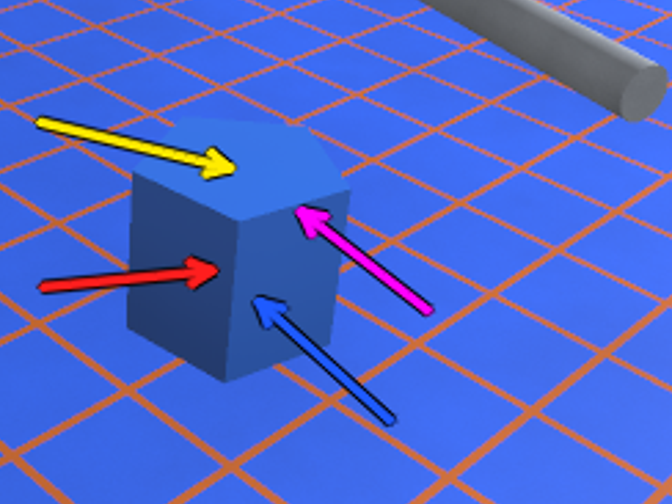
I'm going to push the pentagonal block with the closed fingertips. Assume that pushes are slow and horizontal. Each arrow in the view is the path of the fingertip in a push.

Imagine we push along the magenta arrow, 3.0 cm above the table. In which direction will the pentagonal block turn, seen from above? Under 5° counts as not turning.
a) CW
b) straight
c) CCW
c
